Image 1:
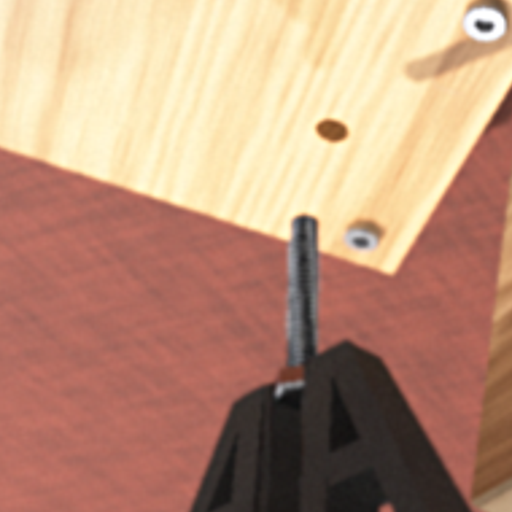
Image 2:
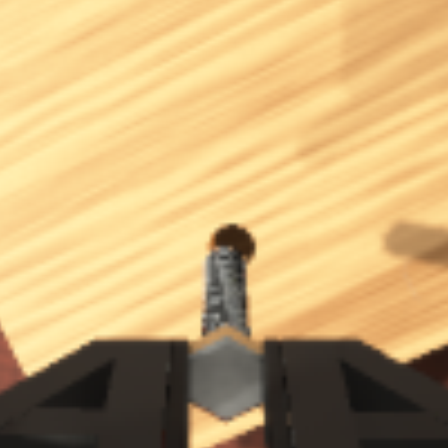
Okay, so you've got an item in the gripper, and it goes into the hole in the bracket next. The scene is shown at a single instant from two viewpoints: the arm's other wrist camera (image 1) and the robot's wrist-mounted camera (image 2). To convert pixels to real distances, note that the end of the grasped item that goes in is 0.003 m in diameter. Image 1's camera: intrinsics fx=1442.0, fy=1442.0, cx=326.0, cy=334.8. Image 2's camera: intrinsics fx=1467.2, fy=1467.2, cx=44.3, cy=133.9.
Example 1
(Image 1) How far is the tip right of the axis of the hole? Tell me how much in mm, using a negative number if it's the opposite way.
-0.7
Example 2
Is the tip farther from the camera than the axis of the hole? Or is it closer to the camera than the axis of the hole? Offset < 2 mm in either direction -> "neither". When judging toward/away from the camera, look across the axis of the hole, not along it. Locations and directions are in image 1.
neither
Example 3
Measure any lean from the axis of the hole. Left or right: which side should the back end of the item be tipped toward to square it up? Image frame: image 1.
Left
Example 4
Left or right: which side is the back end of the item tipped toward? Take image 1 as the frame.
Right
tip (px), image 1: x=304, y=221
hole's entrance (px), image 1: x=332, y=130
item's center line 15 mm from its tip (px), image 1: x=302, y=350
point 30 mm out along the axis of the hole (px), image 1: x=278, y=370
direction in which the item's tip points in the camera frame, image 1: [0.01, -0.84, 0.54]
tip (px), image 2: x=224, y=265
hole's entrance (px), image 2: x=232, y=247
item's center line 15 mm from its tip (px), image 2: x=226, y=347
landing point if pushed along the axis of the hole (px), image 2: x=241, y=230
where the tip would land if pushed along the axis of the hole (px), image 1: x=327, y=120
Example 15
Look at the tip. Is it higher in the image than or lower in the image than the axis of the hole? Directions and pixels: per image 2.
higher
